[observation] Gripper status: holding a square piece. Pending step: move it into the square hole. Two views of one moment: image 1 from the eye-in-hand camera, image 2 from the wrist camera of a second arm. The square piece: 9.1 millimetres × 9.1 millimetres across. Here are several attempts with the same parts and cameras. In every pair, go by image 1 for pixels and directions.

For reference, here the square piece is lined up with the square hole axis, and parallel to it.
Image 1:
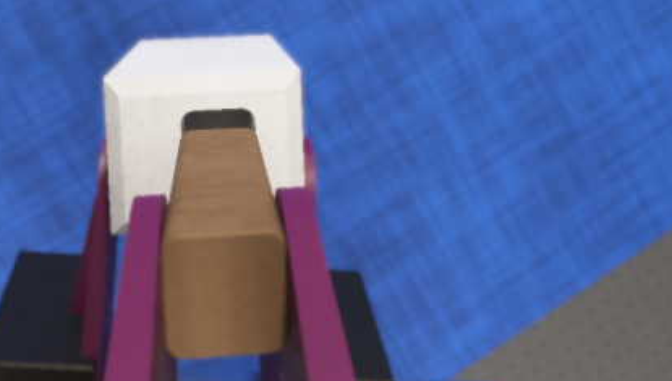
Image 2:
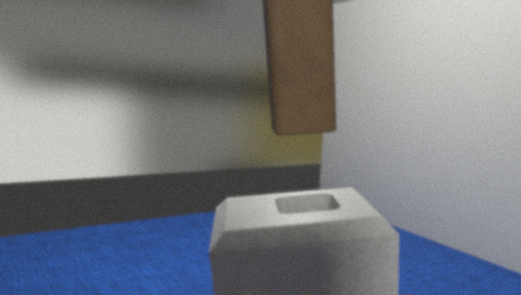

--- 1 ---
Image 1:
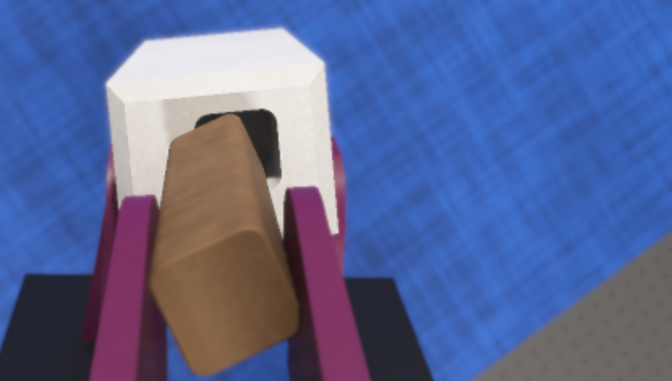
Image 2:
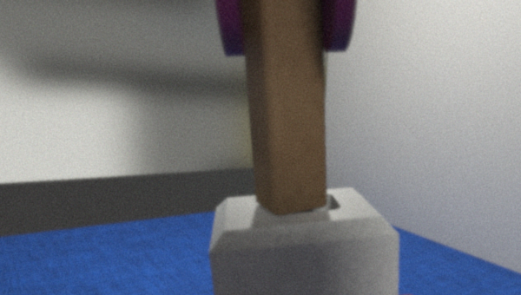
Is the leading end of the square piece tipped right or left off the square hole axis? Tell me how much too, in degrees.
1° left
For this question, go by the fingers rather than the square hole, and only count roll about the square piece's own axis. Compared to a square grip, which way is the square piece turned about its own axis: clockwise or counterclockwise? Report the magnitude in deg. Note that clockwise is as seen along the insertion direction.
22° counterclockwise
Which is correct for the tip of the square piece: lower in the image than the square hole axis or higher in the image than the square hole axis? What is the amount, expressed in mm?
0.8 mm lower
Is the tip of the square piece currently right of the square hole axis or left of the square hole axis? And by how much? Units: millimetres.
2.5 mm left

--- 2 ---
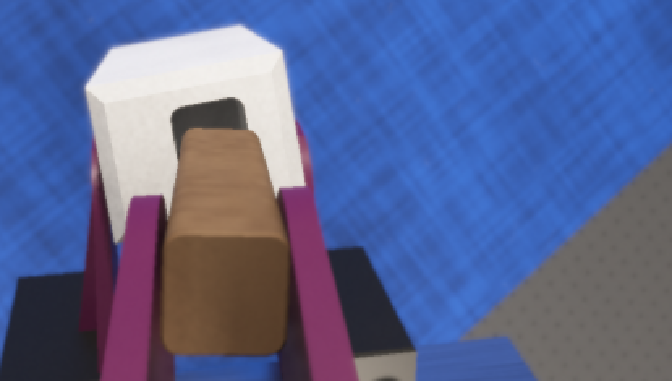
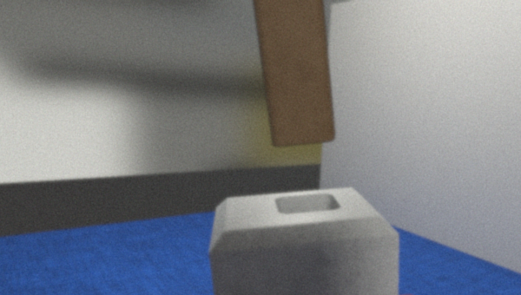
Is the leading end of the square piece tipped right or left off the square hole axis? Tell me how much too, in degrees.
3° right
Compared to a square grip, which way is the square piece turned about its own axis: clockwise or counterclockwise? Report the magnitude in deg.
5° clockwise
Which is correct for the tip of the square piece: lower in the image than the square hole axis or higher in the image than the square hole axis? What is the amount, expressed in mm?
1.3 mm lower
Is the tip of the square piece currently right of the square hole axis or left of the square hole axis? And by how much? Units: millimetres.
0.3 mm right

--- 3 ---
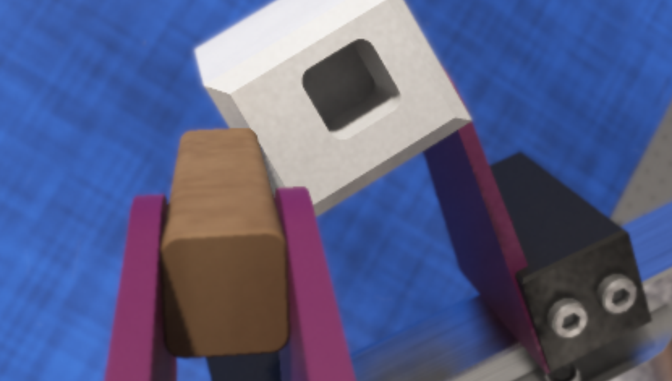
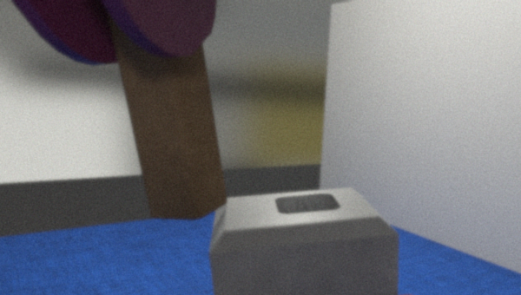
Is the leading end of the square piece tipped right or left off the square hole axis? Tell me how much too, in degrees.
2° right
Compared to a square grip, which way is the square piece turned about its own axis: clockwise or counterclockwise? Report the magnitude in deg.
0°
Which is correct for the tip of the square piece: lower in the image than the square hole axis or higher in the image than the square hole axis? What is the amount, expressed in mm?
8.9 mm lower
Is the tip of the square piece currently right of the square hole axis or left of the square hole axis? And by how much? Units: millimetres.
15.7 mm left

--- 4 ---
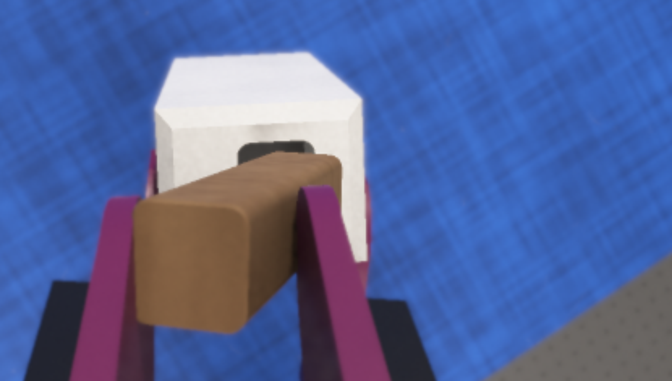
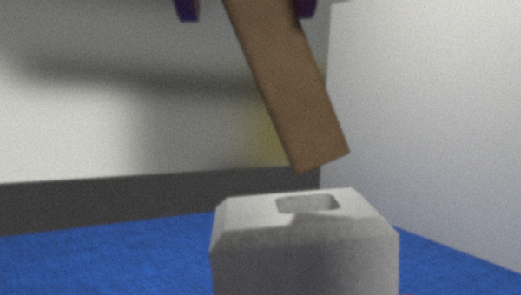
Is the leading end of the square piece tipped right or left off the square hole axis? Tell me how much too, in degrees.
15° right
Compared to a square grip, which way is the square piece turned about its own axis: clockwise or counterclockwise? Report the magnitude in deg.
5° clockwise
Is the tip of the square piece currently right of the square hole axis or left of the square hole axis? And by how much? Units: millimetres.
2.5 mm right

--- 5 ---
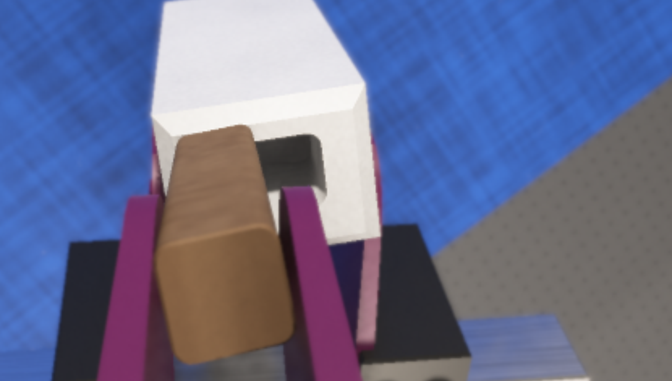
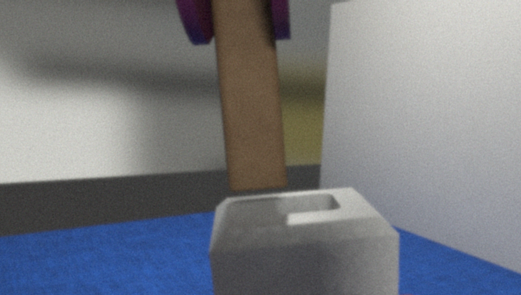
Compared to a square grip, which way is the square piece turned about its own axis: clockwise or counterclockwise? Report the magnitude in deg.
9° counterclockwise
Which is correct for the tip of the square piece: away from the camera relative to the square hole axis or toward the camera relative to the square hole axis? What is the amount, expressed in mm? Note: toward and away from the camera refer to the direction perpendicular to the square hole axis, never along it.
3.5 mm toward
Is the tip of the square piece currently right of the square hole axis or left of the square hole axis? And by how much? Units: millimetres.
7.4 mm left
